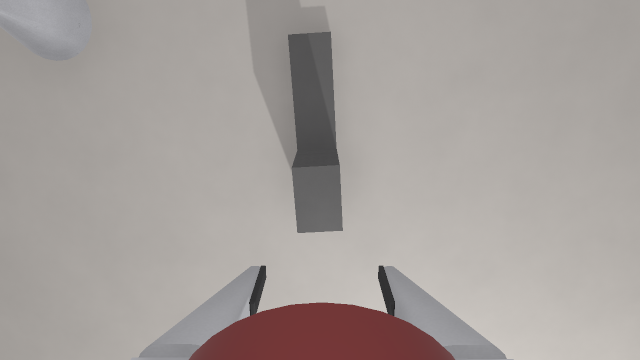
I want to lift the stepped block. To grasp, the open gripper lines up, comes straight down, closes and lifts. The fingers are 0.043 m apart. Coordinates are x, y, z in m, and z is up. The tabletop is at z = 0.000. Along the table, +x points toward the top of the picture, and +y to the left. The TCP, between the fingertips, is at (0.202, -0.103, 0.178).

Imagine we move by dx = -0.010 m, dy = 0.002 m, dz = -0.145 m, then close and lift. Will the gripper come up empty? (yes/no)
no

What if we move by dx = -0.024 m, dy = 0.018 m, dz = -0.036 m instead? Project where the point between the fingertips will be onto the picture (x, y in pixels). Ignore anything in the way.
(287, 274)

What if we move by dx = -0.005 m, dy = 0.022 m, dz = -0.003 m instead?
(265, 279)

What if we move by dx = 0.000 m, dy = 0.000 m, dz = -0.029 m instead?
(322, 237)

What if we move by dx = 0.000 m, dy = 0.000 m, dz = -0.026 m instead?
(321, 240)

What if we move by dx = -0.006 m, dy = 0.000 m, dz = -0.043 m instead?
(322, 236)

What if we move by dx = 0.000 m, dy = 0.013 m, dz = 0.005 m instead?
(288, 278)

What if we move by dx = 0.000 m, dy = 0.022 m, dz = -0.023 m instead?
(273, 243)

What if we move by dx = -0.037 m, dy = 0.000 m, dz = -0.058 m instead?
(322, 272)
